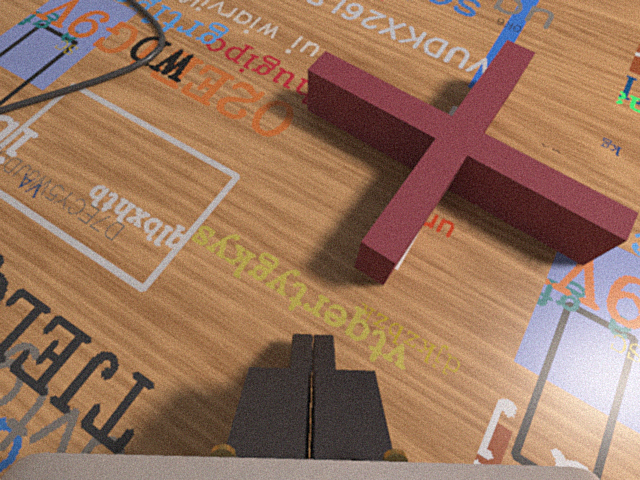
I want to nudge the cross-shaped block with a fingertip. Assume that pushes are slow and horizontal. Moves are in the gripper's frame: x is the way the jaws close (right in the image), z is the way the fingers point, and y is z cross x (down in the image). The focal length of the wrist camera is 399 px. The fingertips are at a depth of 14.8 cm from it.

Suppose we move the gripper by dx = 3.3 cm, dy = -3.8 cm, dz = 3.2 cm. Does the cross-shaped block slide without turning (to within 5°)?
Yes.
